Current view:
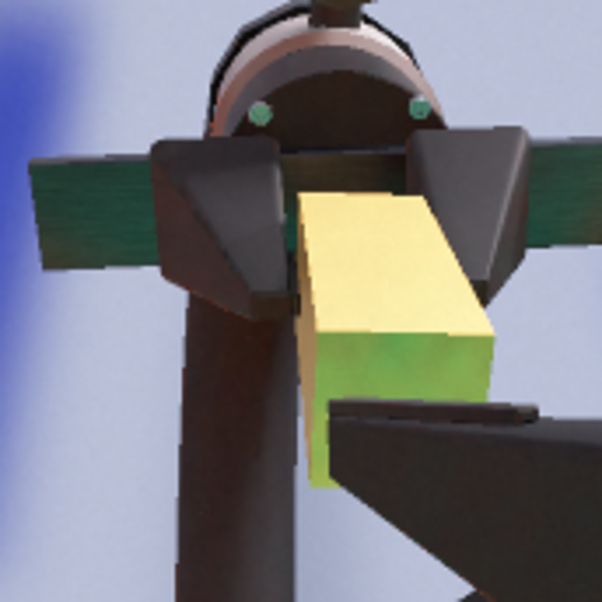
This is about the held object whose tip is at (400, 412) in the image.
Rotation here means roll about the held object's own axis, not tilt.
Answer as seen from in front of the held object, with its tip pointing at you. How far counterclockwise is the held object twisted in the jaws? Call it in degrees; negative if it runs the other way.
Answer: -5
